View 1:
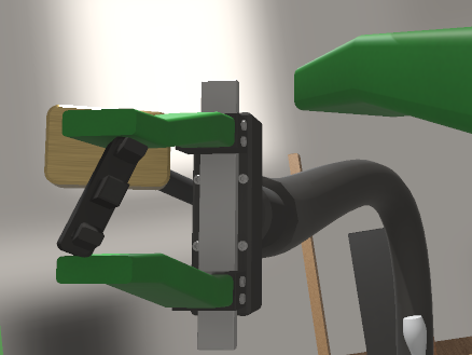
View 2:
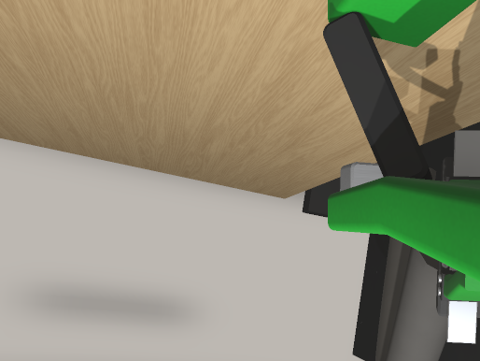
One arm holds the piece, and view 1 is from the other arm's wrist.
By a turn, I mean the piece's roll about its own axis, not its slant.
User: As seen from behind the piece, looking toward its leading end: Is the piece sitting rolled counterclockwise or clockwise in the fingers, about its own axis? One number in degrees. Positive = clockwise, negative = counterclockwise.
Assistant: -23
